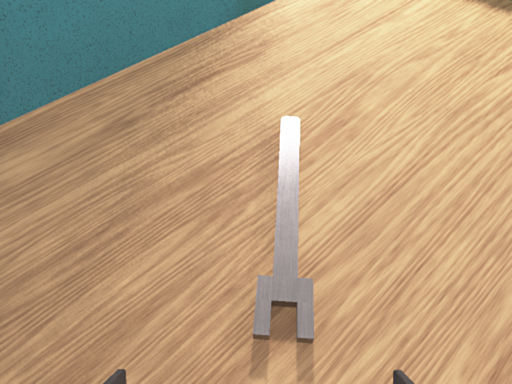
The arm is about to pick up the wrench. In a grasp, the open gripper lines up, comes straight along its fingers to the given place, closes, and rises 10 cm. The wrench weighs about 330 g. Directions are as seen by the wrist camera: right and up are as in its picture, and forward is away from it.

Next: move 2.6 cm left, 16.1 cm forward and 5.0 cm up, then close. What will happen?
A finger hits the wrench on the way in.
